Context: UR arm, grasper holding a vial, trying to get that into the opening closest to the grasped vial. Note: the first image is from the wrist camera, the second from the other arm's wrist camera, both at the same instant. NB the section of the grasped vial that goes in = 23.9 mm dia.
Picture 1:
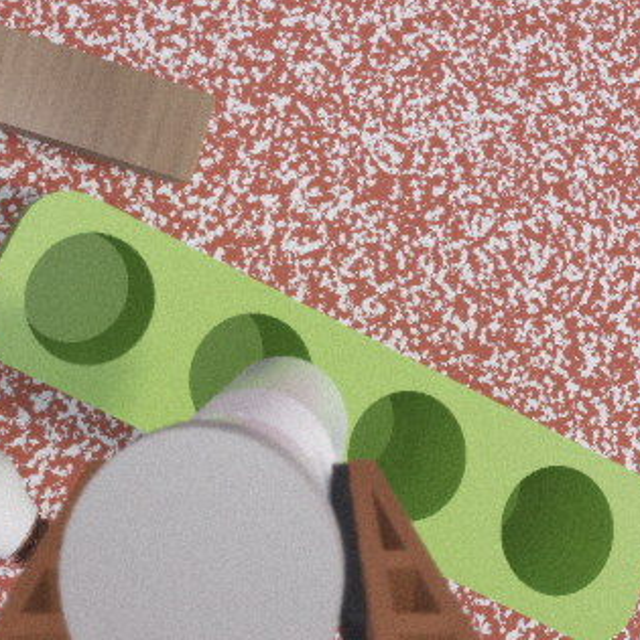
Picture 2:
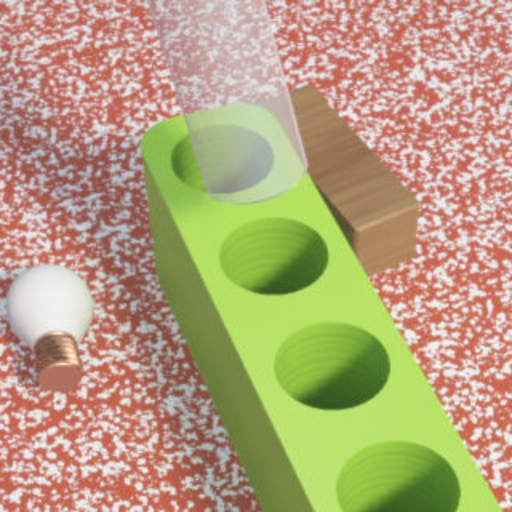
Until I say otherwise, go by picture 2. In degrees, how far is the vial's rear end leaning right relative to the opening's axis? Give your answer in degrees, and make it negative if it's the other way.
-13
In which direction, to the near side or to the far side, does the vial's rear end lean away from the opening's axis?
Far side
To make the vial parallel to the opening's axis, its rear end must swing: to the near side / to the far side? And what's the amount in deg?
Near side, 15°
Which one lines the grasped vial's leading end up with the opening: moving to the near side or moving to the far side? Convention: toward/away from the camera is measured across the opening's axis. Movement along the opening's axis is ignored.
Far side
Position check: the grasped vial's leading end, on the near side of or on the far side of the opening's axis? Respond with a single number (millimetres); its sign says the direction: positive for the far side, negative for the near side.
-2.8
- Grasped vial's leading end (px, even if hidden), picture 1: (283, 421)
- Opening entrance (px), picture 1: (252, 378)
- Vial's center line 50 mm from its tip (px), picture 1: (255, 473)
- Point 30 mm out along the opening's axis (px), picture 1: (289, 400)
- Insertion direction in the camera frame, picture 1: [-0.21, 0.16, 0.96]
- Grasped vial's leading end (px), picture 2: (258, 180)
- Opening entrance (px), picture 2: (274, 255)
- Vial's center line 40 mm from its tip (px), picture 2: (209, 13)
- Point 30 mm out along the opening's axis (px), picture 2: (271, 161)
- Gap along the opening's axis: 26.8 mm
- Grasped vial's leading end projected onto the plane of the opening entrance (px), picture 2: (261, 264)
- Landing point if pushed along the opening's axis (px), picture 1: (251, 399)
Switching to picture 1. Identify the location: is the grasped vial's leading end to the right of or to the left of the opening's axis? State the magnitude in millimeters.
Left, 0.2 mm
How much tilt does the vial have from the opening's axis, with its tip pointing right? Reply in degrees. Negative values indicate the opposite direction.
20
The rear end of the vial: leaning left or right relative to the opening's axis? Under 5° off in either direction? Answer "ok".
Left
